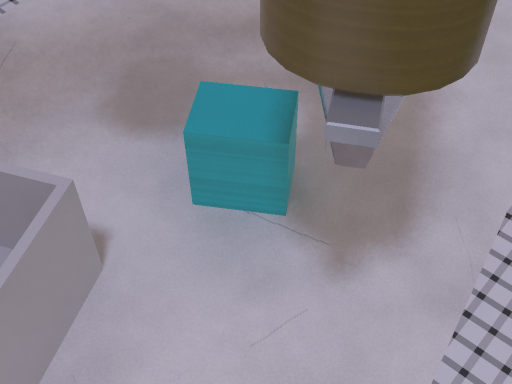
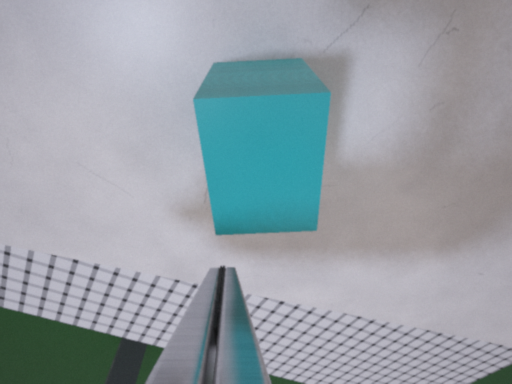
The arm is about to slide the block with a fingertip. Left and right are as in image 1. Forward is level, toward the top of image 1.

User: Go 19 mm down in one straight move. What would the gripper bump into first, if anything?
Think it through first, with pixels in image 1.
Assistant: Path of the gripper's tip: [351, 159] to [346, 191]
Height above the table: 40 mm to 21 mm
Nothing is in the way.
Answer: Nothing
